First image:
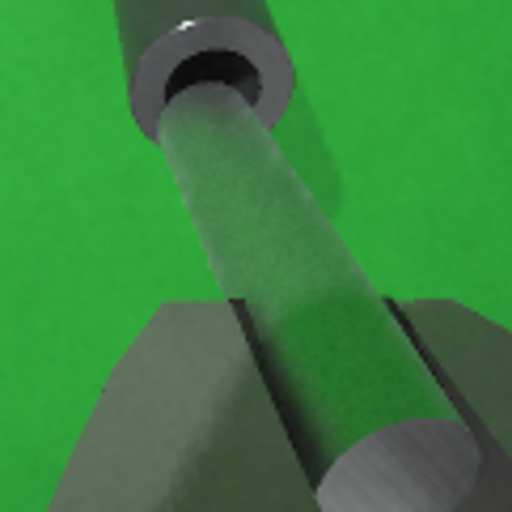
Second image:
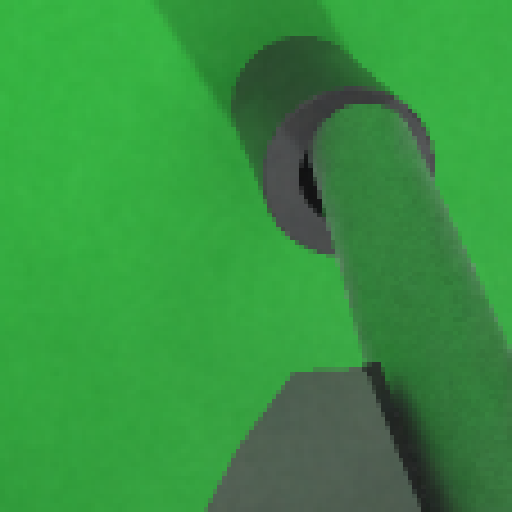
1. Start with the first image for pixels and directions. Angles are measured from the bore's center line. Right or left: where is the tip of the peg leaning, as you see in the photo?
left
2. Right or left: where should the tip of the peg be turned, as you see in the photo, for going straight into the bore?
right
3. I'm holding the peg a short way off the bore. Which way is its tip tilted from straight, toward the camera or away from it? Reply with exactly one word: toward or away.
away
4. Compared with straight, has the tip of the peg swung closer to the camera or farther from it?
farther
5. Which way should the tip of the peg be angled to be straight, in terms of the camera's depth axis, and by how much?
Toward the camera, 12°
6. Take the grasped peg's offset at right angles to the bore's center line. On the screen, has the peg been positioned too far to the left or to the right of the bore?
It has been positioned too far to the left.
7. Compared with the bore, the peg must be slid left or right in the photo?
Right
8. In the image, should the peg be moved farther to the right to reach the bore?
Yes
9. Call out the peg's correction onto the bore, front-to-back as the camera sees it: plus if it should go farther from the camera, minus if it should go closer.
-3.5 mm
